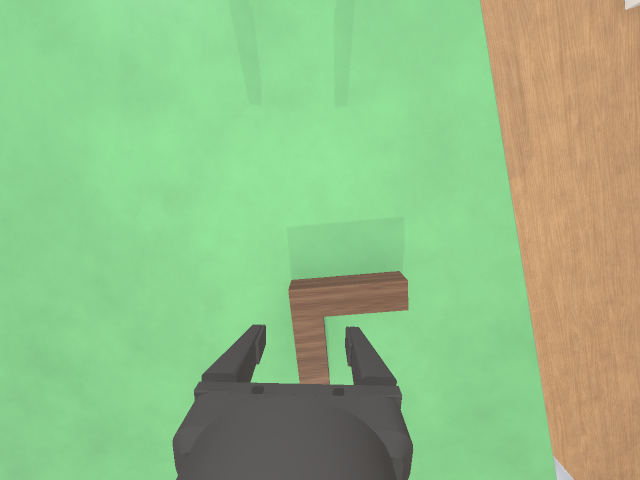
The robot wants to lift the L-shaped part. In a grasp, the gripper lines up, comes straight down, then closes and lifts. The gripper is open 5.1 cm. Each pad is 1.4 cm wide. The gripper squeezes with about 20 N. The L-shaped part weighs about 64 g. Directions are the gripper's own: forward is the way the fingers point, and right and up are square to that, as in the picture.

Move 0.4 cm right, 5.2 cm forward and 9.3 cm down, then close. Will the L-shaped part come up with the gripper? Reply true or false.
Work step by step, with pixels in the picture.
Open fingertips: (284, 391) and (339, 392)
Their height above the table: 1.9 cm
Way in: clear.
The fingers overlap it by 0.4 cm from their tips.
Width at the pads: 2.6 cm
Once gripped, the pads press on it head-on.
Weight: about 64 g
Center of mass: (331, 319), 6.9 cm horizontally from the middle of where it's gripped
The pads can hold that.
Answer: true
